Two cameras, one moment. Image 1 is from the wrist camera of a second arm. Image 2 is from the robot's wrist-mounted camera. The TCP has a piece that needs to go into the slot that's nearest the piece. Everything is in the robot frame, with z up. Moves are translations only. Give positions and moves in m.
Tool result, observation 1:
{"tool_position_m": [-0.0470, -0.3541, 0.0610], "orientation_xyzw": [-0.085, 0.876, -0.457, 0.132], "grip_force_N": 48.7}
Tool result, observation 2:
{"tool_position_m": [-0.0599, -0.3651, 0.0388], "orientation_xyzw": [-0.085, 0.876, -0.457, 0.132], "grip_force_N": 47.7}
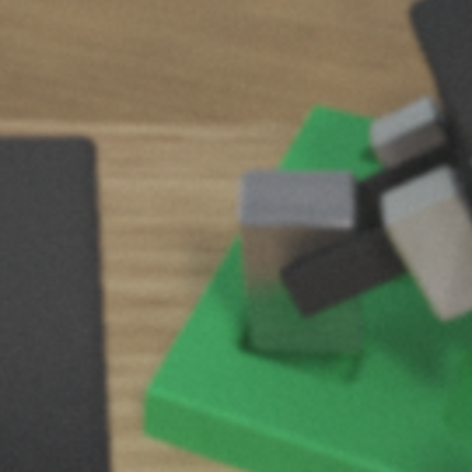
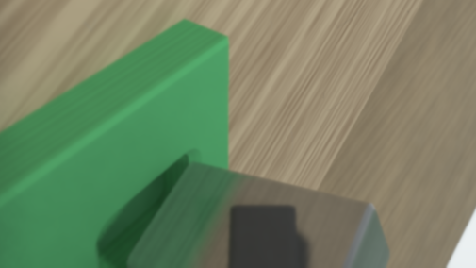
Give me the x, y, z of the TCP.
[-0.0599, -0.3651, 0.0388]

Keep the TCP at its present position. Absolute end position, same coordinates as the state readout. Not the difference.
[-0.0599, -0.3651, 0.0388]

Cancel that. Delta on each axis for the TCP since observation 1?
[-0.0129, -0.0110, -0.0222]
